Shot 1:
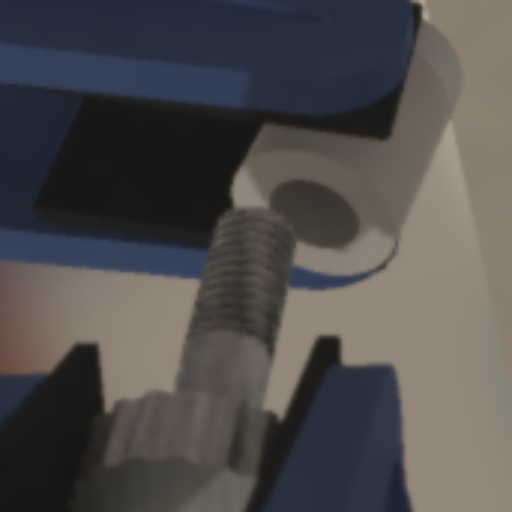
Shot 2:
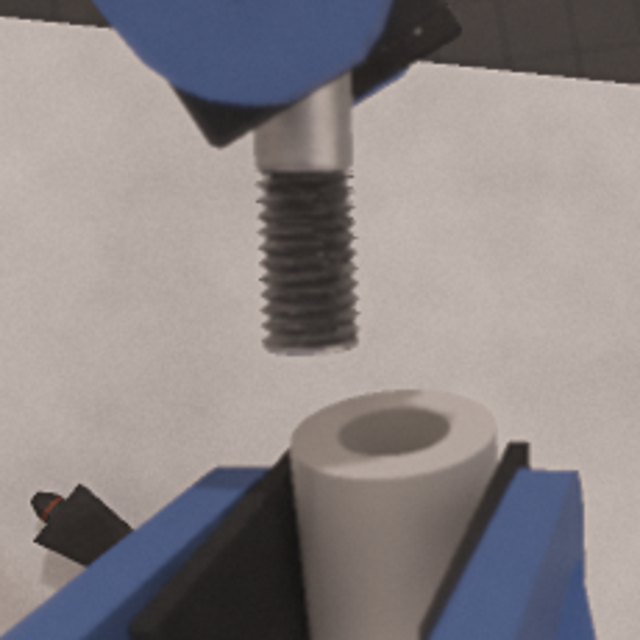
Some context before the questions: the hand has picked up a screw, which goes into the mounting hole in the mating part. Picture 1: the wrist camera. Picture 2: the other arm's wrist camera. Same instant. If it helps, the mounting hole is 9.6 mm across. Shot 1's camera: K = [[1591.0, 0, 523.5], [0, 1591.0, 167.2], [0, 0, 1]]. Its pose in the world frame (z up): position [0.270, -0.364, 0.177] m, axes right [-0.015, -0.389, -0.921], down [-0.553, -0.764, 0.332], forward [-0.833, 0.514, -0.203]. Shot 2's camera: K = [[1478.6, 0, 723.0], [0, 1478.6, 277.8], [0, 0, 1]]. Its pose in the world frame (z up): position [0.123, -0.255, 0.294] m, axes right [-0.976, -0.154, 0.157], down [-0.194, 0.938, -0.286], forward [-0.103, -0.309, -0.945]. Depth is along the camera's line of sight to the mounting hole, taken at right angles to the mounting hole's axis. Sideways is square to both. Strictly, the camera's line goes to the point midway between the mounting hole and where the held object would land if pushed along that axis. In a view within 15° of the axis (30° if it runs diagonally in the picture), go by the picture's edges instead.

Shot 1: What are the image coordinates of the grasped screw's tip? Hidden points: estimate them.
(256, 233)

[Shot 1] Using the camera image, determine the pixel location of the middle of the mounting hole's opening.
(313, 215)

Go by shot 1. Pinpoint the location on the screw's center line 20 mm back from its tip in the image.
(216, 404)

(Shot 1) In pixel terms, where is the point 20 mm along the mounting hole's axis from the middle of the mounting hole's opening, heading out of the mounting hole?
(239, 366)

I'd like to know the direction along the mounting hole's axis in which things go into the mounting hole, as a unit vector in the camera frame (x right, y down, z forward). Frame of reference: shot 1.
[0.25, -0.67, 0.70]

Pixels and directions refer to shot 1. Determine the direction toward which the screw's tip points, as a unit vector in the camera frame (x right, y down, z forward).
[0.05, -0.70, 0.71]

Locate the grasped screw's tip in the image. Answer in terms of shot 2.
(312, 347)

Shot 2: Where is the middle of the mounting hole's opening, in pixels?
(394, 431)

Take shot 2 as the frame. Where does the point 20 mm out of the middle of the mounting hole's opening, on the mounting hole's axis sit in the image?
(376, 209)

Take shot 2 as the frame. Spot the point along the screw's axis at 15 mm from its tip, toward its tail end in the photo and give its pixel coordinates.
(304, 165)

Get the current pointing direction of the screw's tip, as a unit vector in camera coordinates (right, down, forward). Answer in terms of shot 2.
[0.00, 0.99, 0.15]

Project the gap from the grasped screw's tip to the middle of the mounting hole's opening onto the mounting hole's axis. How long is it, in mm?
8.8 mm

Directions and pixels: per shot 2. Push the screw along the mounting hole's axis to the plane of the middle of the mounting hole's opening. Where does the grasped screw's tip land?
(321, 443)

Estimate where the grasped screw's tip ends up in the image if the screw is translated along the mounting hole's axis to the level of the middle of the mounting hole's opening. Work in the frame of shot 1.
(289, 169)

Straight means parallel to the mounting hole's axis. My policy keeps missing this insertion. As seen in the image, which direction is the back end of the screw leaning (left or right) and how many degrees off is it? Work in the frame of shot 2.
Right, 3 degrees

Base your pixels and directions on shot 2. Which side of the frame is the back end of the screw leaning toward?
Right

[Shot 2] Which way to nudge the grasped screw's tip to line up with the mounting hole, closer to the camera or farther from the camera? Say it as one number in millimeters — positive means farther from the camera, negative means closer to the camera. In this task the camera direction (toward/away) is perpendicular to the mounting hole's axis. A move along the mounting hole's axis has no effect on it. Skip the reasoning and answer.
0.8

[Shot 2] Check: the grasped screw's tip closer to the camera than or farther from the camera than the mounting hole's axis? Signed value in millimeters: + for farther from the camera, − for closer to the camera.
-0.8

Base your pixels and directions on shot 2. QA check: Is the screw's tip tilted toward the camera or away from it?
The tip is tilted 11° toward the camera.

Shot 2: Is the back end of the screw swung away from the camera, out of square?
Yes

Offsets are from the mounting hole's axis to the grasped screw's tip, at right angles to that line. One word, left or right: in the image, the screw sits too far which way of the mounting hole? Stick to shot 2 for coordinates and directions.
left

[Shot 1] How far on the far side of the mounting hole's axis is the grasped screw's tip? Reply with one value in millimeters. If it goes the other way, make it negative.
-4.5

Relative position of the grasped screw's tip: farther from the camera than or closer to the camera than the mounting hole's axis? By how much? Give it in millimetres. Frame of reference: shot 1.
4.5 mm closer

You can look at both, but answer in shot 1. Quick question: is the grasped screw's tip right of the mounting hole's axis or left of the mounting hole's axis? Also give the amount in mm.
4.1 mm left

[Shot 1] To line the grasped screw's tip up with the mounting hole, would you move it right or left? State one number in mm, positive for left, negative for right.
-4.1
